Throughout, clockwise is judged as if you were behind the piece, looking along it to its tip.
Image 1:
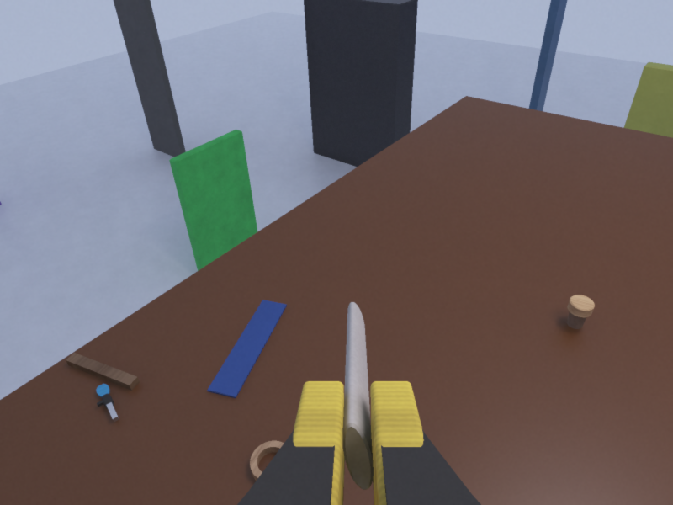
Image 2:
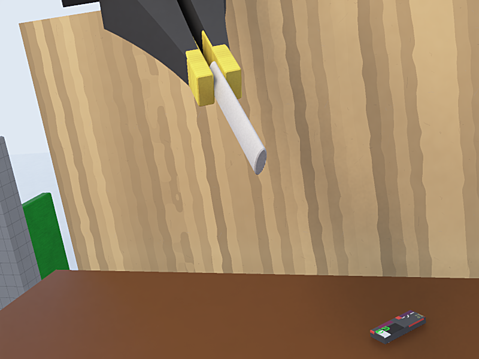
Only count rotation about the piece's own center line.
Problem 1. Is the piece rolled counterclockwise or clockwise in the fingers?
Counterclockwise
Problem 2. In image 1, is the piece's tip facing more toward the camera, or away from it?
Away
